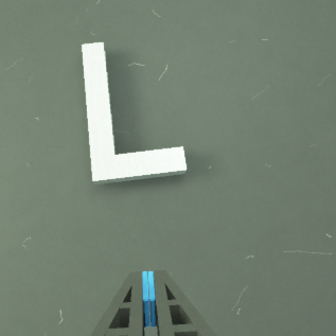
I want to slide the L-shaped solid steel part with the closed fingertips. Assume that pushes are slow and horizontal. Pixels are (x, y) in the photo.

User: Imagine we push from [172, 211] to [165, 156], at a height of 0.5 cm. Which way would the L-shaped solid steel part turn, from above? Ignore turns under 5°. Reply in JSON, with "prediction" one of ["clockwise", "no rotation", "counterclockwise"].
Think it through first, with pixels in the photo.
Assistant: In the photo, it goes mostly up.
The center of mass is at [114, 126].
The push's line passes right of the center of mass.
Pushing up, right of the center of mass, turns it counterclockwise.
Answer: {"prediction": "counterclockwise"}
